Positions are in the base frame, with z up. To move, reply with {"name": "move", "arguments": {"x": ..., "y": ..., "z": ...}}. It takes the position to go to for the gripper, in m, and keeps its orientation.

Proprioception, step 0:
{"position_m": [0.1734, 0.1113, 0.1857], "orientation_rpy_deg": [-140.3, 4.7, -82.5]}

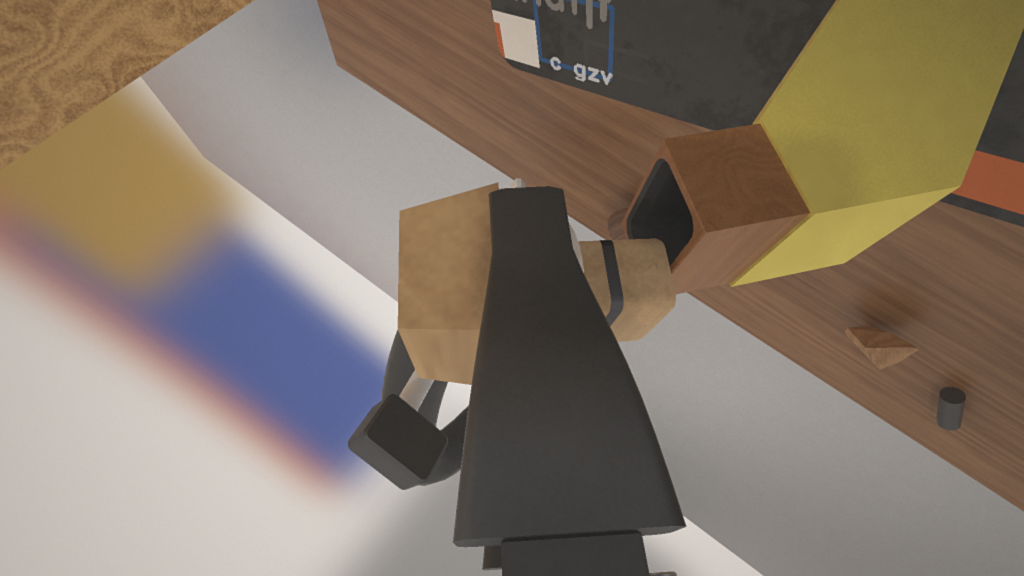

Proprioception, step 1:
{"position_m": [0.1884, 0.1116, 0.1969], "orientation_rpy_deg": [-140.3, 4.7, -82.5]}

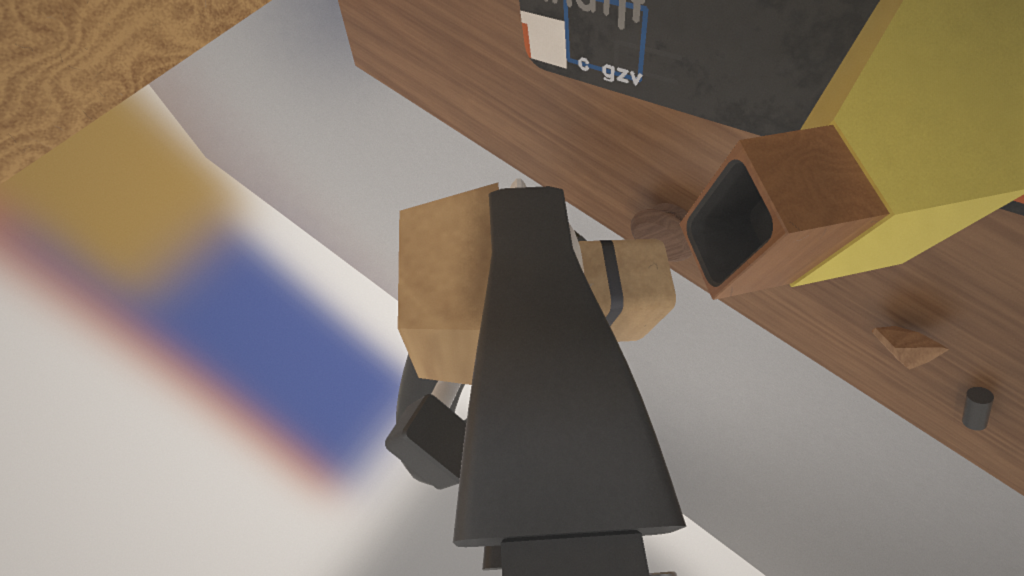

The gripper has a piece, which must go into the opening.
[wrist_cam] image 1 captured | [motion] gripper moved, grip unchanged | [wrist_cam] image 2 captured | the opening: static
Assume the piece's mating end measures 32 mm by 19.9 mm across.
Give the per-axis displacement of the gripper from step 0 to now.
[0.0150, 0.0003, 0.0112]
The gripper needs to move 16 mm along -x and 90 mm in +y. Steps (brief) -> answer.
Now at [0.1884, 0.1116, 0.1969]
Move by [-0.0160, 0.0900, 0.0000]
x: 0.1884 - 0.0160 = 0.1724
y: 0.1116 + 0.0900 = 0.2016
z: 0.1969 + 0.0000 = 0.1969
Final answer: {"name": "move", "arguments": {"x": 0.1724, "y": 0.2016, "z": 0.1969}}
